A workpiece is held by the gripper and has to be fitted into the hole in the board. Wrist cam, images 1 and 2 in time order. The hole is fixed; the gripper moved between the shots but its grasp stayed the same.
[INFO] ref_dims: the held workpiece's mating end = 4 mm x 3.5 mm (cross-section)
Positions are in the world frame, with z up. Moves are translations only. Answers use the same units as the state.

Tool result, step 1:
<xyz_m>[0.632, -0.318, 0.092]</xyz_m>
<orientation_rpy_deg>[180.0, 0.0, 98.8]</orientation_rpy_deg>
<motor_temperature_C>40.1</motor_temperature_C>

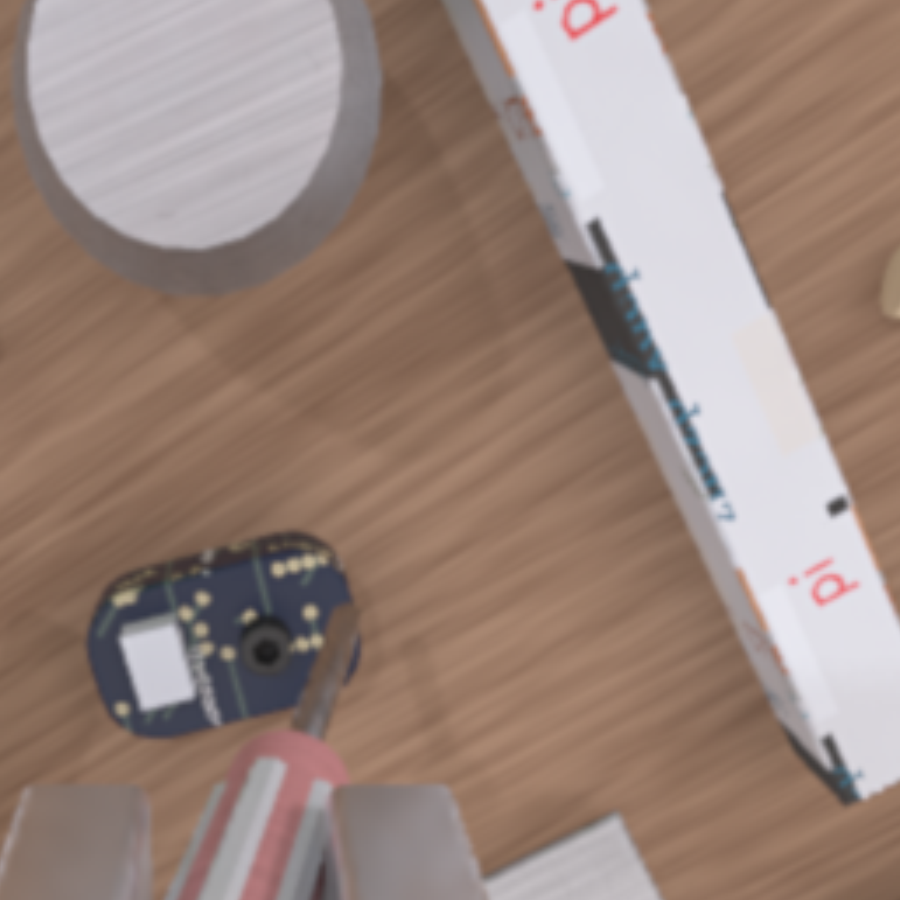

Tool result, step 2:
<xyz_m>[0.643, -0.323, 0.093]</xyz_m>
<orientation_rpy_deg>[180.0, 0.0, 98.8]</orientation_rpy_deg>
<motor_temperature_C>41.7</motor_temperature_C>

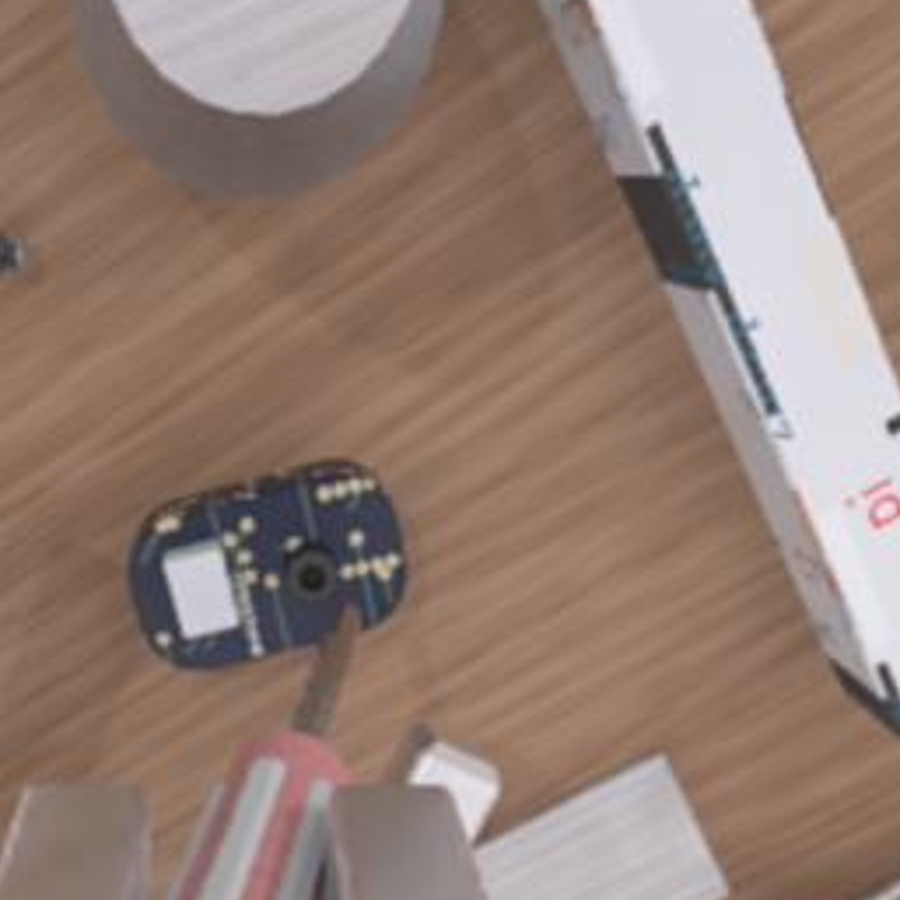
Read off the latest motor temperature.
41.7 C

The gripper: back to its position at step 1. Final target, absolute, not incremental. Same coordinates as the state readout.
[0.632, -0.318, 0.092]
